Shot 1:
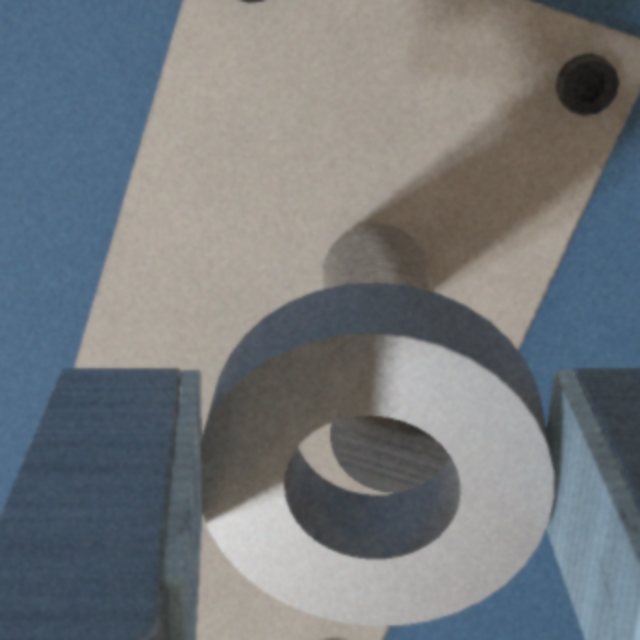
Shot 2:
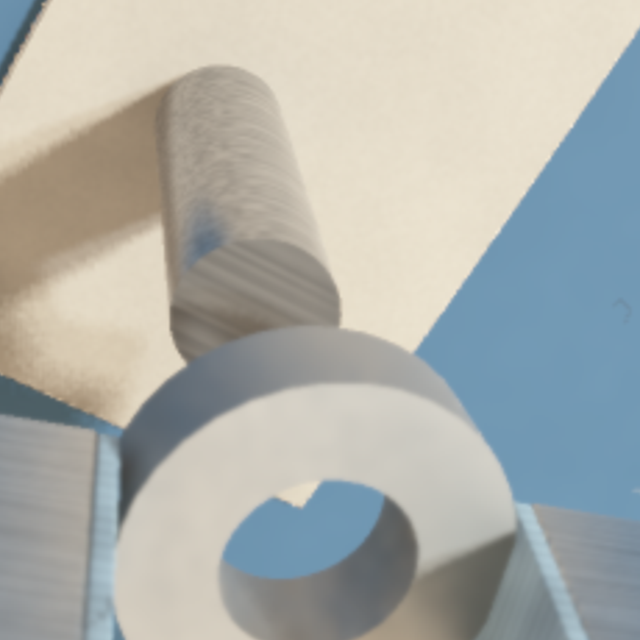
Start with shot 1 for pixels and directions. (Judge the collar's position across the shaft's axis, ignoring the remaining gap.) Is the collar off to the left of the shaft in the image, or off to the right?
It's off to the left.

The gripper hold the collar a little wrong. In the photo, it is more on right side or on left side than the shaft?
Left side

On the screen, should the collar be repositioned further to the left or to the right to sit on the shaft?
It should be repositioned further to the right.

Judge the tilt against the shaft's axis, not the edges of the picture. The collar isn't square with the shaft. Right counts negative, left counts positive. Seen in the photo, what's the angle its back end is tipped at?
5.4°

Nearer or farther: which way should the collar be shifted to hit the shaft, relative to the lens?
Farther

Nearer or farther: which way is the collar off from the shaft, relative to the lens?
Nearer

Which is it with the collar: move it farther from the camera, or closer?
Move it farther from the camera, 7 mm.

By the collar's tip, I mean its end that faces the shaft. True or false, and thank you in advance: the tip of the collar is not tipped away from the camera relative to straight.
True

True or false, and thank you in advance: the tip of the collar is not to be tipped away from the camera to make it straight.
False
